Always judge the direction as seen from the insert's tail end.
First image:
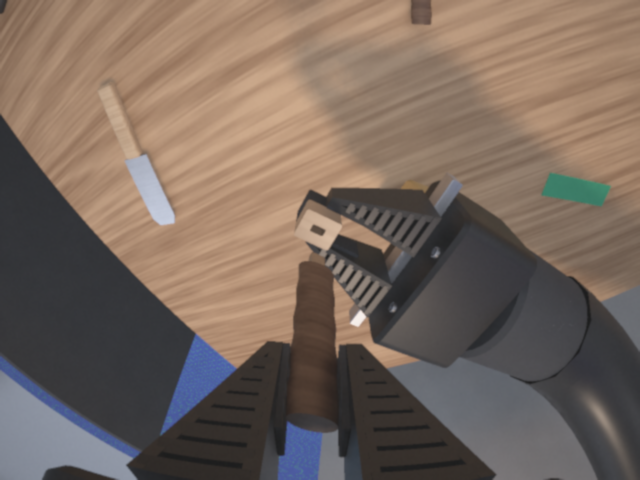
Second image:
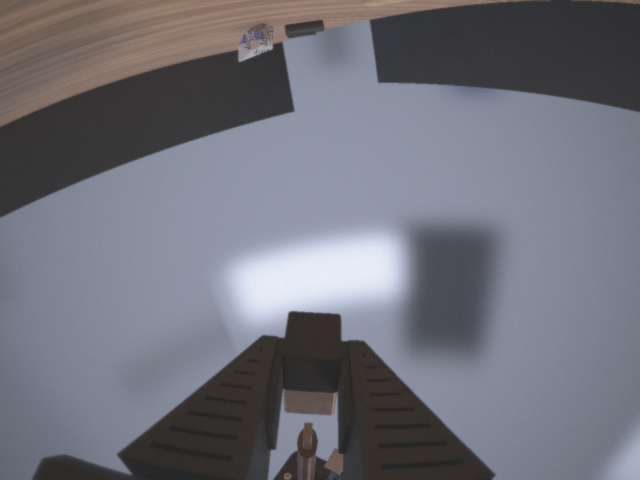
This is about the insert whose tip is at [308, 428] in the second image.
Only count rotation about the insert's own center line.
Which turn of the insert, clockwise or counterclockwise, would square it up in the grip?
Counterclockwise
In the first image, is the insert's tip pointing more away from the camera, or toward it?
Away
